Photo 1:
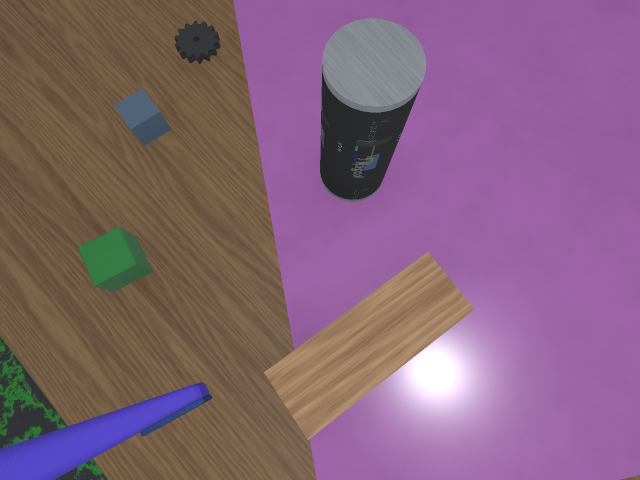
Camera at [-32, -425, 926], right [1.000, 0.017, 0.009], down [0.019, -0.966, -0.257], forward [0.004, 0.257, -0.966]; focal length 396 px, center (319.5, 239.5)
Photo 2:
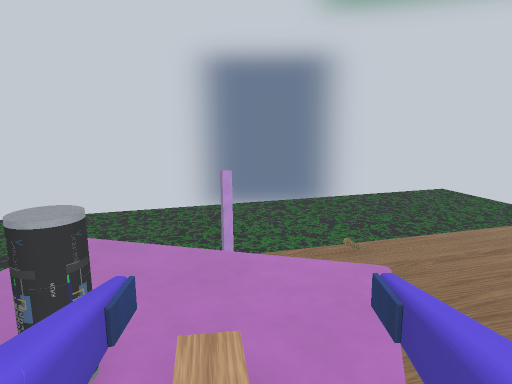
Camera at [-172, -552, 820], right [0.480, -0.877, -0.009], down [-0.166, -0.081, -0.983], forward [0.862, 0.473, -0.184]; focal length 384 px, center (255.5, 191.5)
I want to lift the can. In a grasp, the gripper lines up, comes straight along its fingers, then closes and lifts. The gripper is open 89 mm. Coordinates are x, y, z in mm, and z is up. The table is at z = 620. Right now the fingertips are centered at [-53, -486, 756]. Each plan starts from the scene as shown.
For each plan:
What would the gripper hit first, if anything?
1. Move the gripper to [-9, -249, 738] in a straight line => The can
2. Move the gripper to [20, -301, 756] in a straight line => The can
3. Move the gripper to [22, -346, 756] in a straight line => The can
